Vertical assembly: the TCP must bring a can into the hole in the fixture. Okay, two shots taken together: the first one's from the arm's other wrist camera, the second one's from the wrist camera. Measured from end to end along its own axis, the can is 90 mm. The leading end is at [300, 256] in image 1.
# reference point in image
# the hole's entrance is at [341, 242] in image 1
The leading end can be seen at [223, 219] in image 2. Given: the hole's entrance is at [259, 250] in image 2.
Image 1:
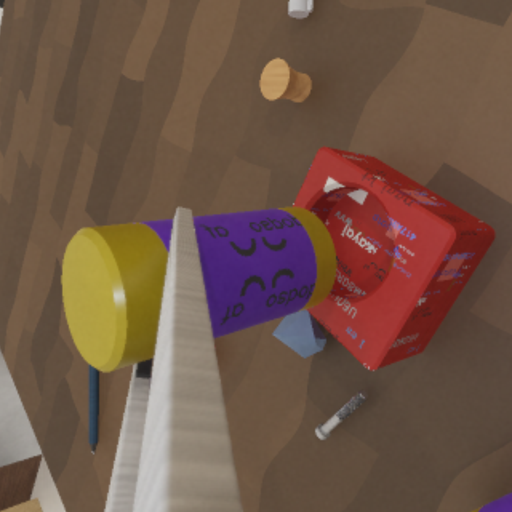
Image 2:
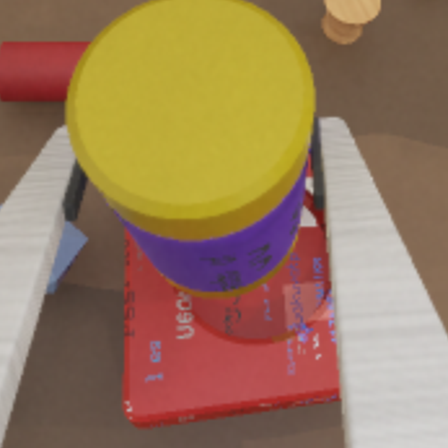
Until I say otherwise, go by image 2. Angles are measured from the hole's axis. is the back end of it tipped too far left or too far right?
left

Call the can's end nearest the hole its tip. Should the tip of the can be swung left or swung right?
It should be swung left.

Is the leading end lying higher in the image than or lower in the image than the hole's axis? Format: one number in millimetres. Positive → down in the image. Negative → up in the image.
-4.5

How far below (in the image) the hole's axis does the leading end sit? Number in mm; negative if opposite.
-4.5

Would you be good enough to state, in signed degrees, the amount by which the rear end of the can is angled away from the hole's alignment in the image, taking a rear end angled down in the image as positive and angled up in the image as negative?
+2.2°

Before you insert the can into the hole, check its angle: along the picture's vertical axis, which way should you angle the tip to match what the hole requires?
Down

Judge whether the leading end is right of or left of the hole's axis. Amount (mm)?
11.7 mm left

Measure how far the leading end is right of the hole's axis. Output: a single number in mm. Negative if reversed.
-11.7

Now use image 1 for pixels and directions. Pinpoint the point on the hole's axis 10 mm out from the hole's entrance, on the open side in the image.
[326, 242]

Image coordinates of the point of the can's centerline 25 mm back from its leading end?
[255, 266]

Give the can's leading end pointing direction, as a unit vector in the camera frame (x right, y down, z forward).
[0.72, -0.08, 0.68]

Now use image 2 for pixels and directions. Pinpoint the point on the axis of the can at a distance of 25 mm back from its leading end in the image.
[217, 194]

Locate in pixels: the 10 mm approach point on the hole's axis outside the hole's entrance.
[263, 241]

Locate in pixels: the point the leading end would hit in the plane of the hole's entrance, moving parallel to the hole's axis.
[220, 232]

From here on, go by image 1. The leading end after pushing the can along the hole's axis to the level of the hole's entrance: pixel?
[321, 255]
